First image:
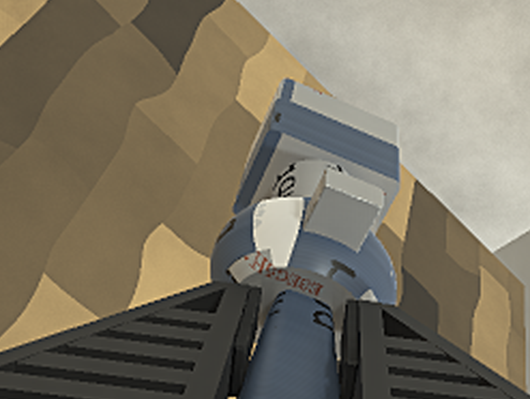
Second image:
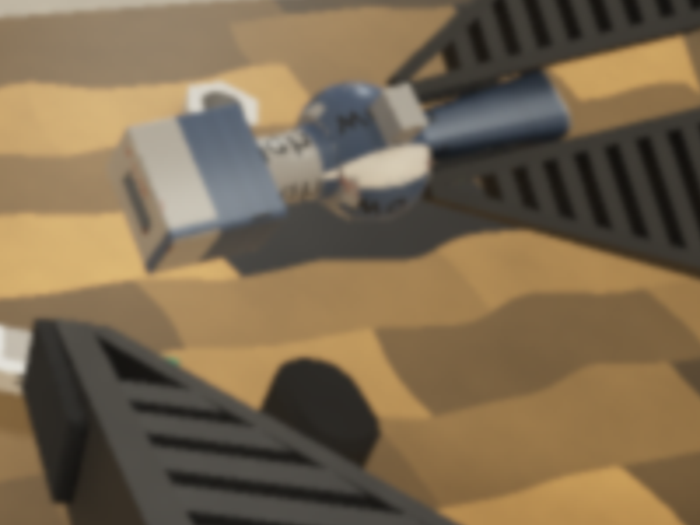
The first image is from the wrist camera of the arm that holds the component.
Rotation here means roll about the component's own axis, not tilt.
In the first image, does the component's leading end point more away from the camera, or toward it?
Away
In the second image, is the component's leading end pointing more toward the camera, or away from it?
Toward
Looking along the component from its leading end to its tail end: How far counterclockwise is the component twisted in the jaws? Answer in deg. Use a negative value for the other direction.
+17
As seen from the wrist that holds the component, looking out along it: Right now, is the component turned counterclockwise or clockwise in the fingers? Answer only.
Clockwise
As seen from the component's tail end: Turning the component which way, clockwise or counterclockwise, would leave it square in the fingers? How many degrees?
17 degrees counterclockwise
